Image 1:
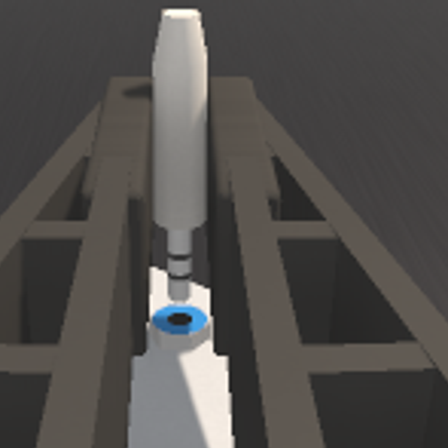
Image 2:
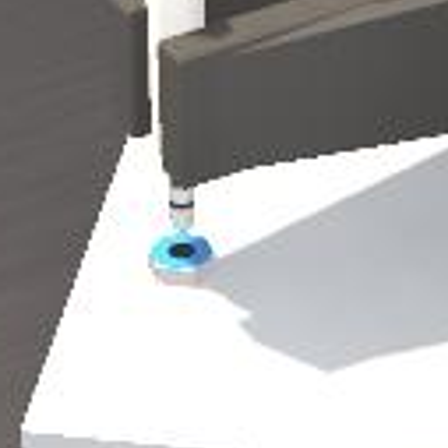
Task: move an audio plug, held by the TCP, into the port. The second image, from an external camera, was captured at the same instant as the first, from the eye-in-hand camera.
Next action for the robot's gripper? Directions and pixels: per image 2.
It's lined up and straight, so push it straight in.
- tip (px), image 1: x=179, y=298
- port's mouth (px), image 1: x=179, y=319
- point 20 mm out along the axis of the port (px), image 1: x=179, y=206
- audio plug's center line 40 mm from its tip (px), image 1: x=180, y=50
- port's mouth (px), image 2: x=181, y=250
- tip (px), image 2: x=182, y=227
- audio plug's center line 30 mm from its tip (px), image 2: x=177, y=45
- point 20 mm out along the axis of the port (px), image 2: x=178, y=132
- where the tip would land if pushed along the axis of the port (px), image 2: x=183, y=250
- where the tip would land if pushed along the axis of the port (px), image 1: x=179, y=320
